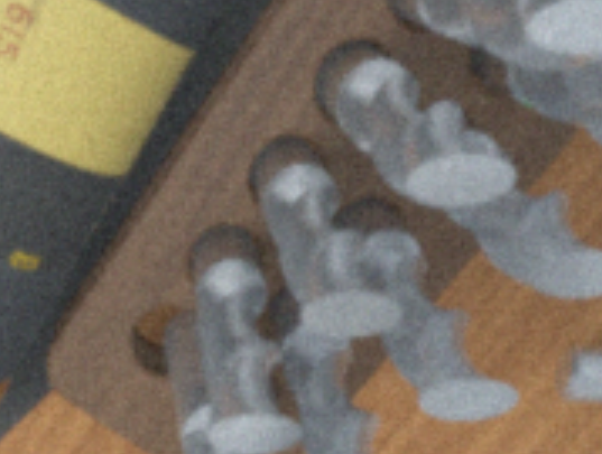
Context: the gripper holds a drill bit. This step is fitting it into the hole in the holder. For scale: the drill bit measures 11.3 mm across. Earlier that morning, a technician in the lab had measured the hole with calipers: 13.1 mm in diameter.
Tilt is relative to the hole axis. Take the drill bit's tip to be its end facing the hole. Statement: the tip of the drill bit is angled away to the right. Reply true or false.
false

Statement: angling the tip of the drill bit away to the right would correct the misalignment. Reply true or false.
true

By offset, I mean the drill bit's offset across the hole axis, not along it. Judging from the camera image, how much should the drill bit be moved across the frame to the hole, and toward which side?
4.8 mm toward the left

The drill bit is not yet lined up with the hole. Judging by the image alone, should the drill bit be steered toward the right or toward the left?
Toward the left

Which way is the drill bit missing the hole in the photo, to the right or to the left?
It's missing it to the right.

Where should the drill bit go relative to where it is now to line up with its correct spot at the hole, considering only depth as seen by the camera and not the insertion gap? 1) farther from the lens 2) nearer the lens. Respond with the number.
1

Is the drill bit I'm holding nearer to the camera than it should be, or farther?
It's nearer than it should be.

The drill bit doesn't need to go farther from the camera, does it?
Yes, it does.
